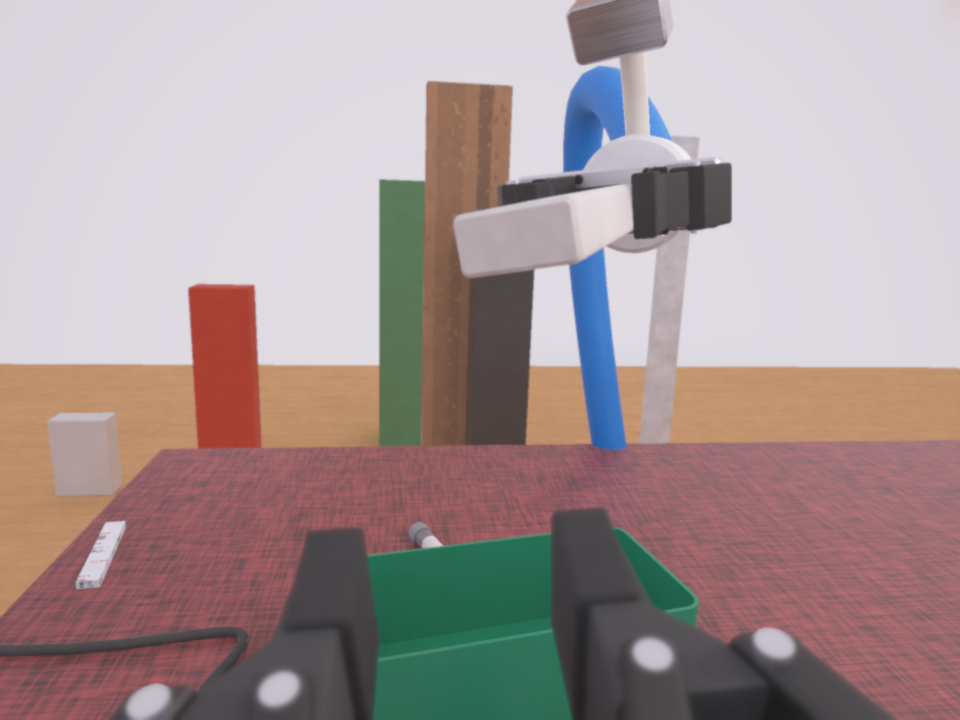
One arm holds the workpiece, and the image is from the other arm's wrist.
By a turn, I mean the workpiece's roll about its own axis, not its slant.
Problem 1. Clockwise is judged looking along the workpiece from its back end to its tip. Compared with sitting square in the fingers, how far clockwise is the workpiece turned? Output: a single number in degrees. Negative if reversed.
5
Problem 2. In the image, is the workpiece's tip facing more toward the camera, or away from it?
Toward
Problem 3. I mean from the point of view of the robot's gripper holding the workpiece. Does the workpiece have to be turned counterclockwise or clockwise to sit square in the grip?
Counterclockwise
